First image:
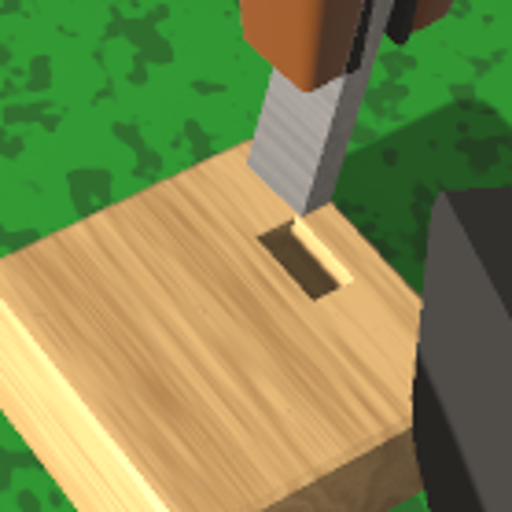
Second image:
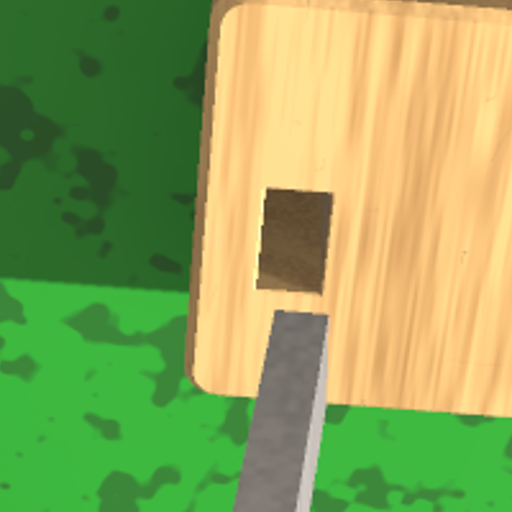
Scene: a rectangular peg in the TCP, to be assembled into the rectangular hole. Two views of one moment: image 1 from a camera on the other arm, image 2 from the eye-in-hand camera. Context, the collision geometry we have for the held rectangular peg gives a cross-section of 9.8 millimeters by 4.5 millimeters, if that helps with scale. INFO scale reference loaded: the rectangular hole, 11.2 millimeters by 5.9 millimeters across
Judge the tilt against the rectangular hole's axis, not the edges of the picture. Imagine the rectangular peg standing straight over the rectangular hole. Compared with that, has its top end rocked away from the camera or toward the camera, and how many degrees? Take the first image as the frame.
Away from the camera, 5 degrees.

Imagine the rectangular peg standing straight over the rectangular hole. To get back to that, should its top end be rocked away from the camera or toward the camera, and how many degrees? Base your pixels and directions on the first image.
Toward the camera, 5 degrees.

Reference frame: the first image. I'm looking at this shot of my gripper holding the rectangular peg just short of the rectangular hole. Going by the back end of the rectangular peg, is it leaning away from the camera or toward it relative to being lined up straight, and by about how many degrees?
Away from the camera, 5°

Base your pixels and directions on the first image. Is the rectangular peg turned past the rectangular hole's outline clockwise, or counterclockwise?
counterclockwise

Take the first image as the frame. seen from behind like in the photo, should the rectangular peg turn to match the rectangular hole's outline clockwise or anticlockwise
clockwise

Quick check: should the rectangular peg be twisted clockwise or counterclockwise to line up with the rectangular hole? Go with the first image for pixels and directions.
clockwise

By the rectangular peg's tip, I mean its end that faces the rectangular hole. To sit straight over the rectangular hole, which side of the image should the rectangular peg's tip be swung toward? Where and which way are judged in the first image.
Right

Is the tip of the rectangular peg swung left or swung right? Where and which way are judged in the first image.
It's swung left.

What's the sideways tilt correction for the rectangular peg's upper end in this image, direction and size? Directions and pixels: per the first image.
Left, 4°

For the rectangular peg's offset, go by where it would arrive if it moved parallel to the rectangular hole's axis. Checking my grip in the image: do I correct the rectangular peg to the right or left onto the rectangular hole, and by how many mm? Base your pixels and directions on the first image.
Right, 3.6 mm

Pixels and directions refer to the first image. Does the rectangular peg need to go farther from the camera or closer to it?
Closer to the camera, by 1.8 mm.
